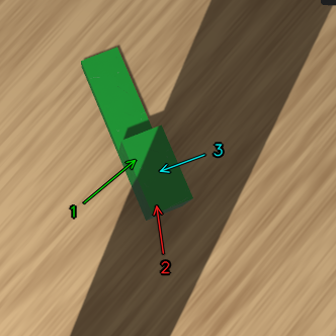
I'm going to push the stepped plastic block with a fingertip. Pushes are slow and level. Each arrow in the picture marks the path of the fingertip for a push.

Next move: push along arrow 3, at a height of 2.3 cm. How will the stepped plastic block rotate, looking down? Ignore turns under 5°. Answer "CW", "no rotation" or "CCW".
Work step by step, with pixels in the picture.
The push goes from (204, 154) to (160, 171).
In the picture, it goes mostly left.
The center of mass is at (143, 154). Projected to the push's height, it's at (144, 150).
The push's line passes below the center of mass.
Pushing left, below the center of mass, turns it clockwise.
Answer: CW
